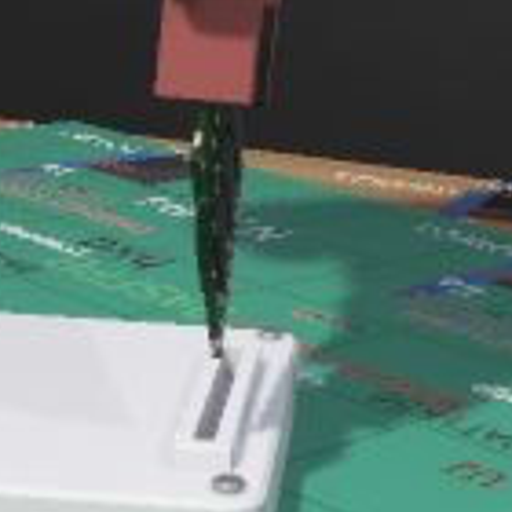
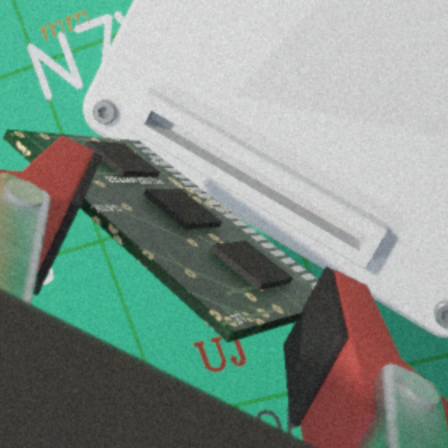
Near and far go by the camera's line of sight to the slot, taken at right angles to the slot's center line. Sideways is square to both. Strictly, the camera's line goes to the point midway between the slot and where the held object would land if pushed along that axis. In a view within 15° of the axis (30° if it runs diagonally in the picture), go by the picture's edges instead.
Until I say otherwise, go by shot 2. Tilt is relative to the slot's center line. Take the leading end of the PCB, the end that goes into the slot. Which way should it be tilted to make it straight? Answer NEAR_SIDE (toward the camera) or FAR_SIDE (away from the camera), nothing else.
NEAR_SIDE
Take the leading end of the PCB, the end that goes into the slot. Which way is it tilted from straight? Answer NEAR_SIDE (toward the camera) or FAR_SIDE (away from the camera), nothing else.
FAR_SIDE
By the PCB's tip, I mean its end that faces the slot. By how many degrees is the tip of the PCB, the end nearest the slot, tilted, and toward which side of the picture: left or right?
25° to the right
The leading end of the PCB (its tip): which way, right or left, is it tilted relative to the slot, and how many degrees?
Right, 25°
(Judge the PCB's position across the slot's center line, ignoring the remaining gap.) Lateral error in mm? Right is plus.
-1.0 mm
